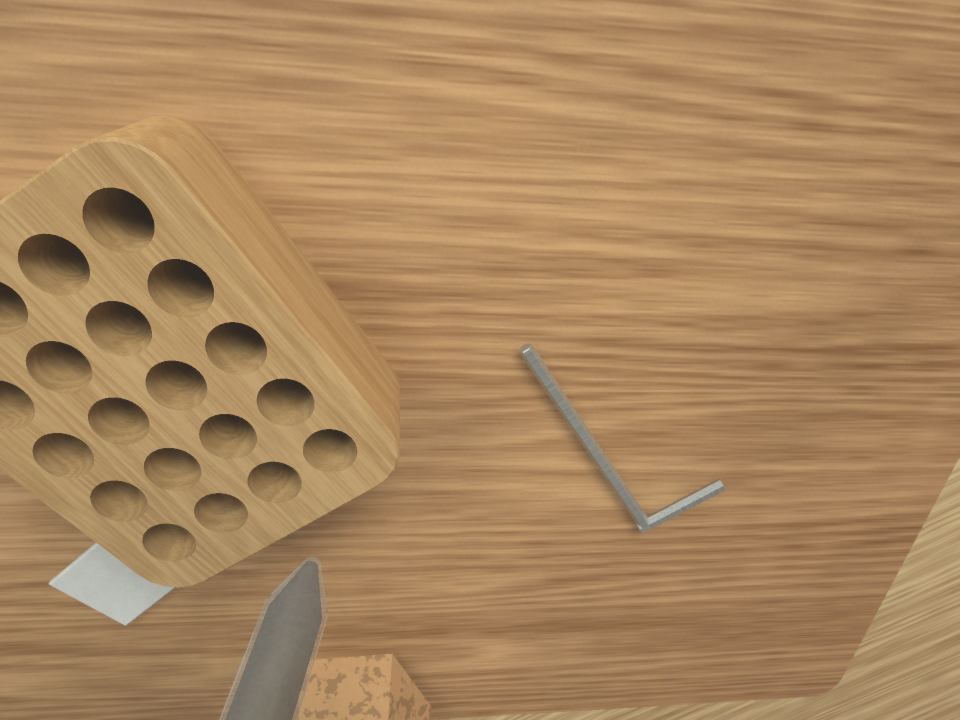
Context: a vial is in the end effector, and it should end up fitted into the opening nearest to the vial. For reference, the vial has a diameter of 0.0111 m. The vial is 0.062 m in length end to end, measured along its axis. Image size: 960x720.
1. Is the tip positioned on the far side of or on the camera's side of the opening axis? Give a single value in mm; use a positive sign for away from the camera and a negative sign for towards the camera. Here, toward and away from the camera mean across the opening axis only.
-0.7
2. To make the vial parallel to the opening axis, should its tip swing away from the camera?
Yes
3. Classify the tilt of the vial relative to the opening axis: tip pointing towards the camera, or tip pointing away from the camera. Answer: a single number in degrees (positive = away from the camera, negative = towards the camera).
-9.8
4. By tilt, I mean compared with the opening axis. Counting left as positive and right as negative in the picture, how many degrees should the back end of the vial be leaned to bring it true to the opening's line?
-8.0°
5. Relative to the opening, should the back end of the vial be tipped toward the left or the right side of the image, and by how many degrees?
Toward the right side, 8.0 degrees
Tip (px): [312, 561]
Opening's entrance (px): [330, 451]
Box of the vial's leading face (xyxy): [305, 556, 320, 565]
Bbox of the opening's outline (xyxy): [302, 429, 357, 472]
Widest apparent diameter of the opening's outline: 54 px
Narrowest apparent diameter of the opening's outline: 43 px
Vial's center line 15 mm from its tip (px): [287, 636]
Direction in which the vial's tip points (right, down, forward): [0.07, -0.58, 0.81]
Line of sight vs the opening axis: 36.7°
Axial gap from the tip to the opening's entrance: 35.4 mm
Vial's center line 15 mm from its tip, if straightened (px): [301, 629]
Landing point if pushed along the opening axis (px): [331, 449]
